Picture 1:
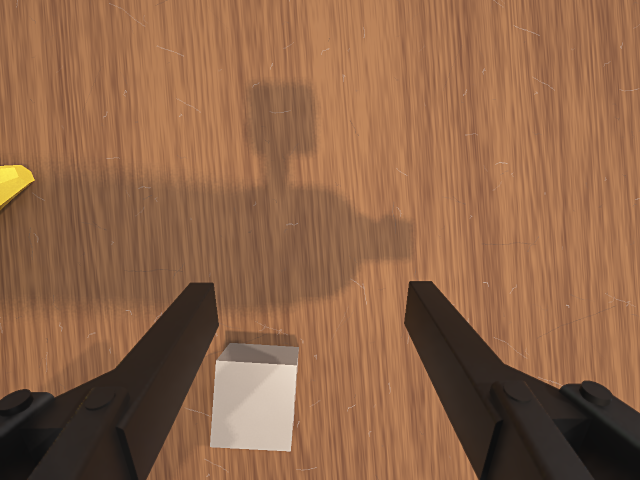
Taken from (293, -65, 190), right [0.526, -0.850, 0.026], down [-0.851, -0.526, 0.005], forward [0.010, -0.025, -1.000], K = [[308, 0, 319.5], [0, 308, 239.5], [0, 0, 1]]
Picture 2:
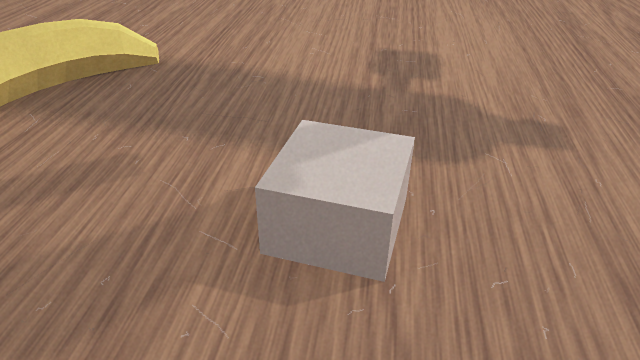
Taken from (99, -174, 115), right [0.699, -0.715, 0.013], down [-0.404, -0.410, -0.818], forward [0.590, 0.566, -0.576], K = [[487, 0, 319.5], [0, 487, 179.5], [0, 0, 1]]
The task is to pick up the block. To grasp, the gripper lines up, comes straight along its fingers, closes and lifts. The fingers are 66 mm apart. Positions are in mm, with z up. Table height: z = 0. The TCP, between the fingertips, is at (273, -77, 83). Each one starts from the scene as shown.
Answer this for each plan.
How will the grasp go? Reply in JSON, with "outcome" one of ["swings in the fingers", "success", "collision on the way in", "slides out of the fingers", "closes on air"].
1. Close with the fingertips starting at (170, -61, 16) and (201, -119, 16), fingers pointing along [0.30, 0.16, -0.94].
{"outcome": "success"}
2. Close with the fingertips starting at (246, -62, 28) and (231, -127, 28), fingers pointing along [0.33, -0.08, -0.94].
{"outcome": "slides out of the fingers"}
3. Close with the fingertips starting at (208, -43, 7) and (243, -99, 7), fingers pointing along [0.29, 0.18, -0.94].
{"outcome": "success"}
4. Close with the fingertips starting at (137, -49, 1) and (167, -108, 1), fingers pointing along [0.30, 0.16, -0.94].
{"outcome": "collision on the way in"}
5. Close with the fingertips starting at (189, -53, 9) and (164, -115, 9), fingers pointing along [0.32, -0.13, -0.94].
{"outcome": "slides out of the fingers"}
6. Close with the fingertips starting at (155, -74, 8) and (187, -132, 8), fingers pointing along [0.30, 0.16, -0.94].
{"outcome": "closes on air"}
